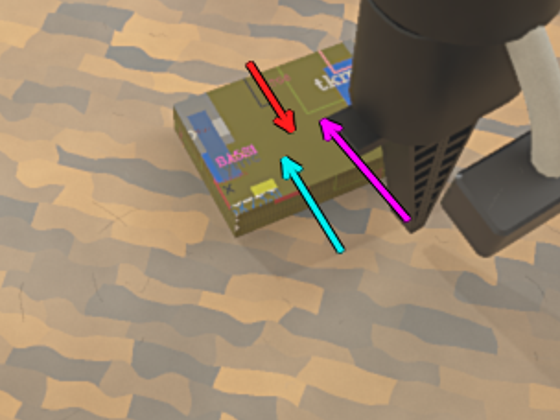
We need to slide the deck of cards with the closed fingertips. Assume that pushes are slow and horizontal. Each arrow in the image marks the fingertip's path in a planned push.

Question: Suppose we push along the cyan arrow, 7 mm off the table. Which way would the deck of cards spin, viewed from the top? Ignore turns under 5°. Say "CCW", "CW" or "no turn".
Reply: CW
